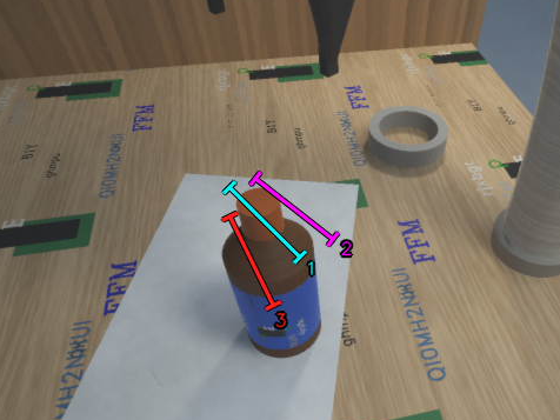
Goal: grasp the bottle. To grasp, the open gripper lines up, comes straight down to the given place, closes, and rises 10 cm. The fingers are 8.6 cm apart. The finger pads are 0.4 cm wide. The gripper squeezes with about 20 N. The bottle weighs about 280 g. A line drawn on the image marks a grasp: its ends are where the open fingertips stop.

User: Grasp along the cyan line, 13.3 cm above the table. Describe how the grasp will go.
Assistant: It's held firmly, and lifts cleanly.
